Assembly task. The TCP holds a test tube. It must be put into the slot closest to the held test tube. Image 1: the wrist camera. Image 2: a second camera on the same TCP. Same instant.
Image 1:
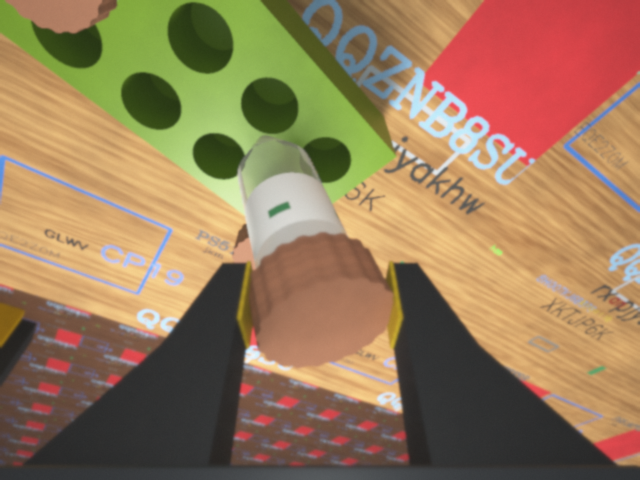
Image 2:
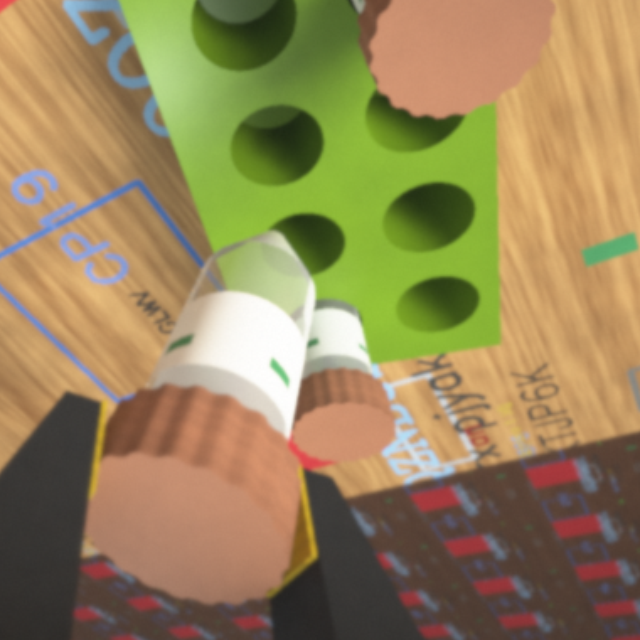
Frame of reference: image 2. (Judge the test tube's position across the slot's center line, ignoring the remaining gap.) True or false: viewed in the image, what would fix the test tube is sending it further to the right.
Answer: True

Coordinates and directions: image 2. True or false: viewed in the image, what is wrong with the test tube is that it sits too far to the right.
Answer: False

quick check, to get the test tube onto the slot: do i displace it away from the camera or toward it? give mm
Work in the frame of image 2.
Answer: toward the camera, 1.3 mm

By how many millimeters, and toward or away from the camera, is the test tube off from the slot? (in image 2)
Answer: 1.3 mm away from the camera.

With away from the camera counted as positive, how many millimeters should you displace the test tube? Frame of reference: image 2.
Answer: -1.3 mm

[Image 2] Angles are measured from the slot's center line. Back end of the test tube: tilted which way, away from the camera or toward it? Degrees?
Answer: Toward the camera, 10.3°

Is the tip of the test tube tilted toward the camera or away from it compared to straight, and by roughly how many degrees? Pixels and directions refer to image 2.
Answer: Away from the camera, 10.3°

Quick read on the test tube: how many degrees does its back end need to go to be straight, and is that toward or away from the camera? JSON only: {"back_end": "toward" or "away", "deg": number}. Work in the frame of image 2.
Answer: {"back_end": "away", "deg": 10.3}

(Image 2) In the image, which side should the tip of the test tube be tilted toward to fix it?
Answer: Left
